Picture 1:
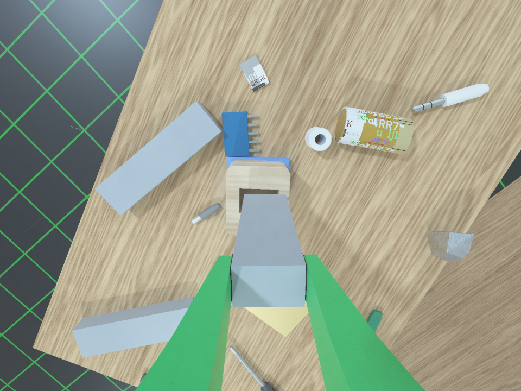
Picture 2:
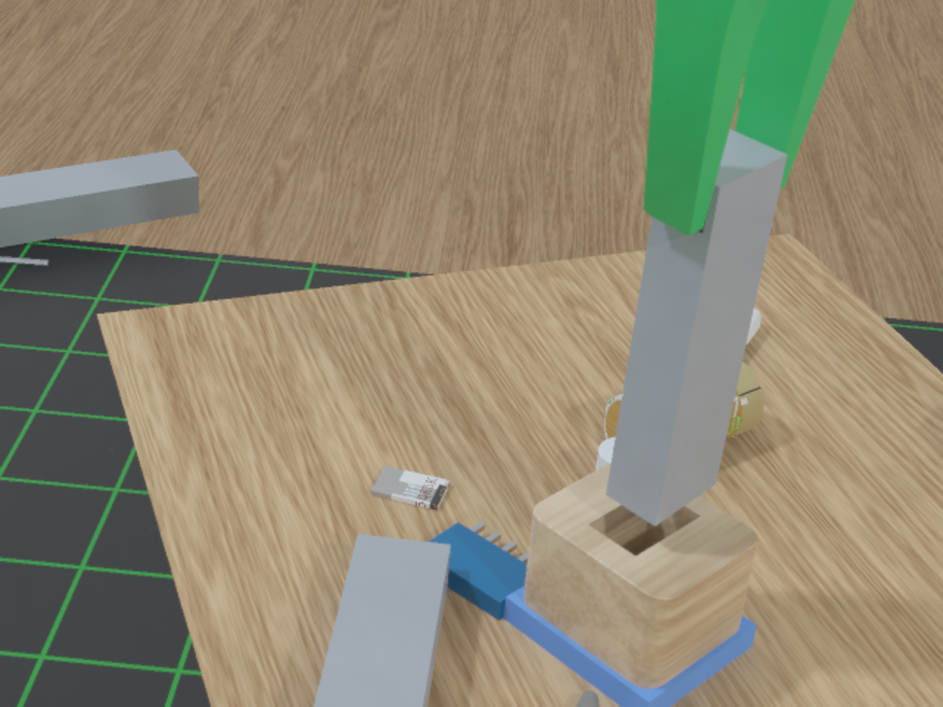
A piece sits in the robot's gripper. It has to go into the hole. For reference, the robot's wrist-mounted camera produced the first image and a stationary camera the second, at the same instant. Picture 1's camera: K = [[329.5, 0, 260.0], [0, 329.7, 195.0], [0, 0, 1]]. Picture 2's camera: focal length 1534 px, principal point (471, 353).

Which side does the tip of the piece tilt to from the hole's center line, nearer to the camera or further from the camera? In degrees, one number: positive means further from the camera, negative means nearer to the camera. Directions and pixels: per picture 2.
1.6
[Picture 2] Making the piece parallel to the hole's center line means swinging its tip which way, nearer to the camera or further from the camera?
nearer
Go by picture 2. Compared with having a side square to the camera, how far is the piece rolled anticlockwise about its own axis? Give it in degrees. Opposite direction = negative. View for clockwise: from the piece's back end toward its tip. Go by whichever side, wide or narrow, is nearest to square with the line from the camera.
-31.5
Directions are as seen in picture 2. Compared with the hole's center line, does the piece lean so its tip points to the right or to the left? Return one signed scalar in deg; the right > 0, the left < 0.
-1.0
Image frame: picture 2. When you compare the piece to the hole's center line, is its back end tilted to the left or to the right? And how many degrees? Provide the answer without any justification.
1.0 deg right
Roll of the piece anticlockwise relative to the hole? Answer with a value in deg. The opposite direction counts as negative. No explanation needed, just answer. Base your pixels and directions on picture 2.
2.3
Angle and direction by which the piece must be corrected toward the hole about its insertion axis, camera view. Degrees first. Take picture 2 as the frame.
2.3° clockwise
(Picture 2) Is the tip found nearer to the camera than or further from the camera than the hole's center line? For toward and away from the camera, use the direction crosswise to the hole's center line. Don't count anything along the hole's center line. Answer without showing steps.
further
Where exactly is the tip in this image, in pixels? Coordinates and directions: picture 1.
(265, 206)
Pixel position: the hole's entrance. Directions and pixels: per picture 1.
(258, 201)
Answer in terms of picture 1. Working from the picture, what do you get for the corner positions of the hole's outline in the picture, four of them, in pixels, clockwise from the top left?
(239, 188), (279, 189), (278, 213), (238, 212)
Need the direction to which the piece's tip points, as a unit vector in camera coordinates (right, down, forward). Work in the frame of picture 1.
[0.00, -0.26, 0.97]
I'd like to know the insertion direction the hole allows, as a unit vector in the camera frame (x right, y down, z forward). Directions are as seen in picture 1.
[-0.01, -0.23, 0.97]
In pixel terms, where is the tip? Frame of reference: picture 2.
(661, 489)
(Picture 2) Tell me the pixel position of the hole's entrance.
(644, 520)
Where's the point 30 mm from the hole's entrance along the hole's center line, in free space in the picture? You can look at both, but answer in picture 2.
(656, 449)
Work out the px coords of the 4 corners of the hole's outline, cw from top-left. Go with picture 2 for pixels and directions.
(587, 524), (653, 486), (700, 516), (635, 556)
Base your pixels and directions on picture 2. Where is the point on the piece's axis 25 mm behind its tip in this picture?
(672, 431)
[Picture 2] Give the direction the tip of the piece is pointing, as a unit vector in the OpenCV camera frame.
[-0.08, 0.83, 0.56]
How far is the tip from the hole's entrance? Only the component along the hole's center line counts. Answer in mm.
11.5 mm
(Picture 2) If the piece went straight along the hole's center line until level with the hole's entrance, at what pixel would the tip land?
(656, 515)
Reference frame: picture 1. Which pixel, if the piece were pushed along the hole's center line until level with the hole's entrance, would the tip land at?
(264, 202)
